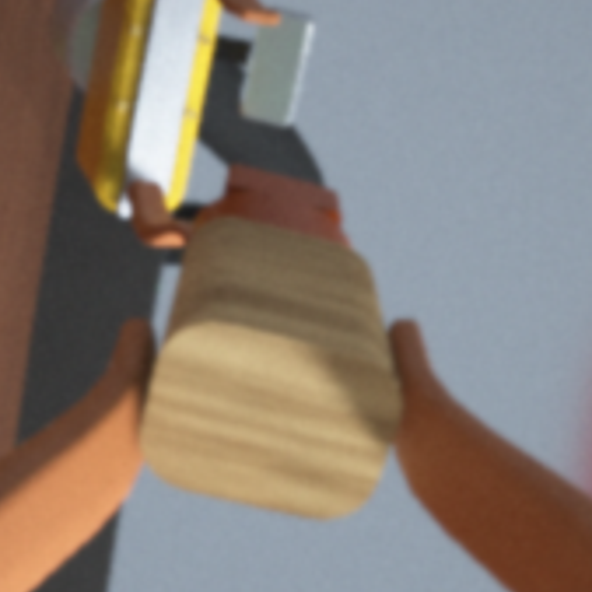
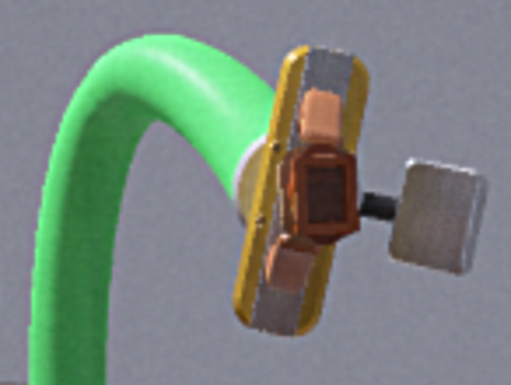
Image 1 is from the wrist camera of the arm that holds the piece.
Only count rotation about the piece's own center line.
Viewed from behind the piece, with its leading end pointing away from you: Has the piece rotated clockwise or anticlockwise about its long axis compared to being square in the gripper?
Clockwise
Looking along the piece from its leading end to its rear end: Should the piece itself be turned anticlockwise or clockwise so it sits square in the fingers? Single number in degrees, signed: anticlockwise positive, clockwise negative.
-15.0
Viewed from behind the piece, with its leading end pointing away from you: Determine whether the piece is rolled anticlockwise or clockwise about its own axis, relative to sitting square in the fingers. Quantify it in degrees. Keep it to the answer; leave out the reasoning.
15.0 degrees clockwise
